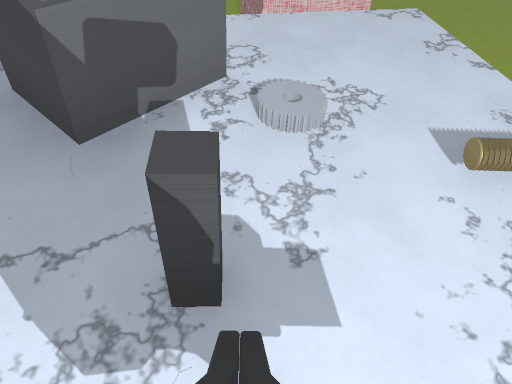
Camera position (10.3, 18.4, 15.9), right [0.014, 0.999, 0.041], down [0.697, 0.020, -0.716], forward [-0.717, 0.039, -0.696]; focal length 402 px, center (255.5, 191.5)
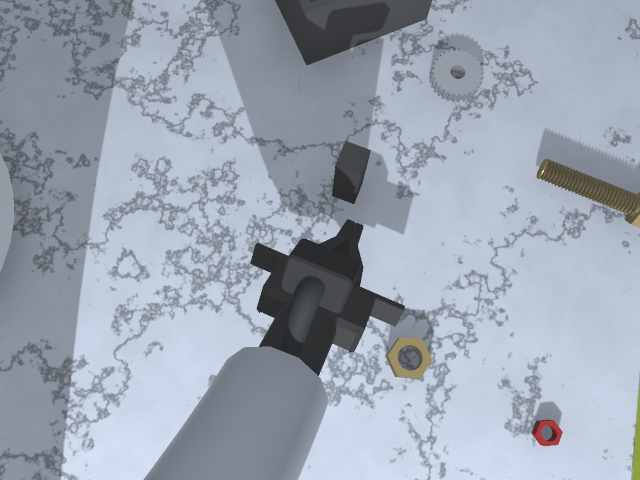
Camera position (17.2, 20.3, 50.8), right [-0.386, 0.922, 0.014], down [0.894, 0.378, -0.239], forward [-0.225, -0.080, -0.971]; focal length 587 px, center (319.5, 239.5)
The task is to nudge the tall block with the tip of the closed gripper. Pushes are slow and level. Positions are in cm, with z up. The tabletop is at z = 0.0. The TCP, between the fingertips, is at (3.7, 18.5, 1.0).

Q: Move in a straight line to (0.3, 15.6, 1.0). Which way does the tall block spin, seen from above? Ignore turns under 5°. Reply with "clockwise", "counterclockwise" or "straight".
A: clockwise
